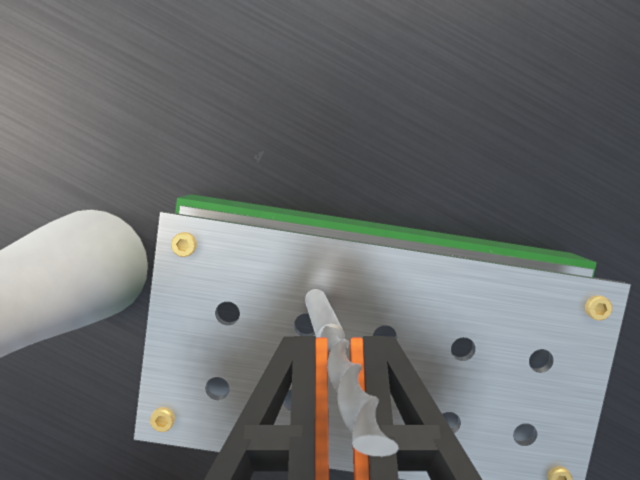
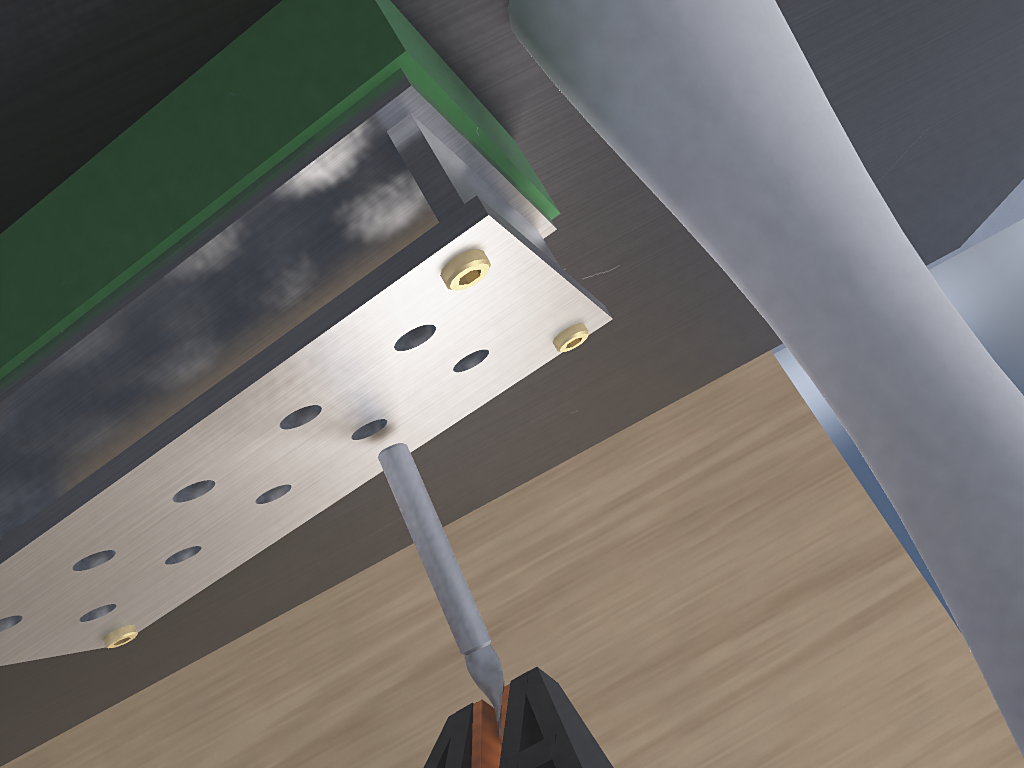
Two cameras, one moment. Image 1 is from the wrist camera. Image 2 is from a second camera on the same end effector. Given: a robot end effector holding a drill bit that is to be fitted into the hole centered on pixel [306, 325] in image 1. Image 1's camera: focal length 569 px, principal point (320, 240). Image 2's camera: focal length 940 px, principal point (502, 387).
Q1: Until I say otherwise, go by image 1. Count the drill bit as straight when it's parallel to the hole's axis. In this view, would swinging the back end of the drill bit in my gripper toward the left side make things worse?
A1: No
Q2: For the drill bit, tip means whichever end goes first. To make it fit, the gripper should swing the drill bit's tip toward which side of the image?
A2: Right
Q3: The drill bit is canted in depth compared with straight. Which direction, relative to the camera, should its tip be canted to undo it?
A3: Toward the camera
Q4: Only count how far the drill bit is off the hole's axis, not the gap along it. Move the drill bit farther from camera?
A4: Yes
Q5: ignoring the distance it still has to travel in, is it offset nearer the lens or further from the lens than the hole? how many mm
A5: nearer the lens, 6.0 mm
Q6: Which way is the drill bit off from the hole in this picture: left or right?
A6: right
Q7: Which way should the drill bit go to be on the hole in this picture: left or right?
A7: left
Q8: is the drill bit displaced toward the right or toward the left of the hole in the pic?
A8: toward the right
